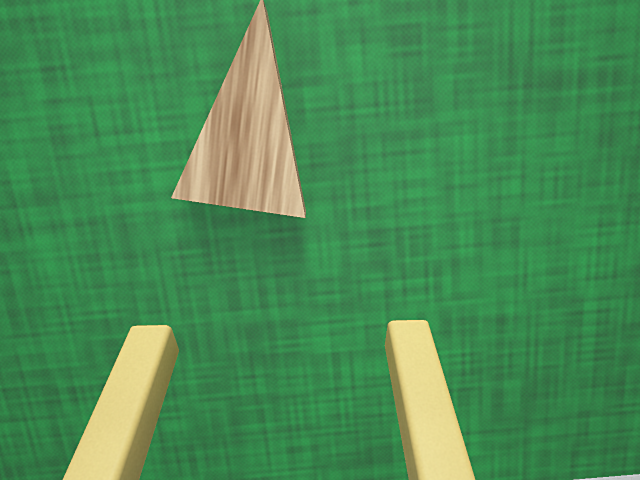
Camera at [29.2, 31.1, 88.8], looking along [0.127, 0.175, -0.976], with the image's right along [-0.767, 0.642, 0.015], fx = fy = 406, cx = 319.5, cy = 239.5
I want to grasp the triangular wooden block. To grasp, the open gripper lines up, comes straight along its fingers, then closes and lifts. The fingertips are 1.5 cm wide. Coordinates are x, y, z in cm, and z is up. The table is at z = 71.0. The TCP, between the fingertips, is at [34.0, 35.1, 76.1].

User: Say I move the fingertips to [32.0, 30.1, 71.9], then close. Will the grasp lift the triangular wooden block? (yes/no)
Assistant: yes

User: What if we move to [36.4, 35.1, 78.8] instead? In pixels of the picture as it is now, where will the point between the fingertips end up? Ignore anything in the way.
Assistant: [209, 429]
